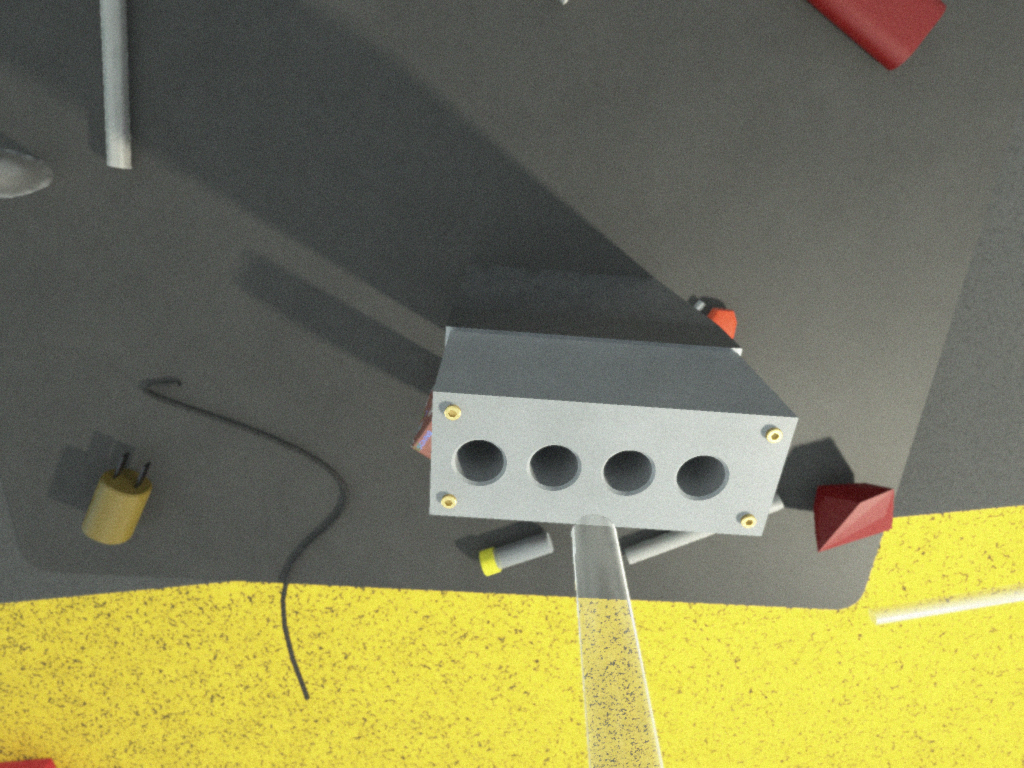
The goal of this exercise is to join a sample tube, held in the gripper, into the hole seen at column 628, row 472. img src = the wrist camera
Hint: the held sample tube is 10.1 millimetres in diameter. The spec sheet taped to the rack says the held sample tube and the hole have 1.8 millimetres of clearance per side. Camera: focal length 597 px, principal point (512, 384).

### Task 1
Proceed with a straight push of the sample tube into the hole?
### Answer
Not yet. Tilt the sample tube's tail end 6° to the far side, pivoting on its leading end. Move the sample tube 12.1 mm right and 9.0 mm to the far side. Then slide it straight in.
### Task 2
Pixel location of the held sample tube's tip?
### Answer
(593, 531)
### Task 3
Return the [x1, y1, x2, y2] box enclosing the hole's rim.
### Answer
[603, 451, 652, 493]
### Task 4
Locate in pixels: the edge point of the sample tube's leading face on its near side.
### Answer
(588, 514)
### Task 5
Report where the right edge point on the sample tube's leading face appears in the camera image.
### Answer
(612, 527)
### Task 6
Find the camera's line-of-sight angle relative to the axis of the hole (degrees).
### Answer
34°
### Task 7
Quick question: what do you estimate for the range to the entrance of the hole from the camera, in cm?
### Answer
17.3 cm
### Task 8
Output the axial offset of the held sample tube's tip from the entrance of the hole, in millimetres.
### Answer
32.5 mm
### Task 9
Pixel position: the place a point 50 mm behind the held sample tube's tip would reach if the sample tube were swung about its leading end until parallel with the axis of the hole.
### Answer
(634, 740)
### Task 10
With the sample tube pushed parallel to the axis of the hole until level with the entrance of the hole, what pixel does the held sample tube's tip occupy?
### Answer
(578, 456)
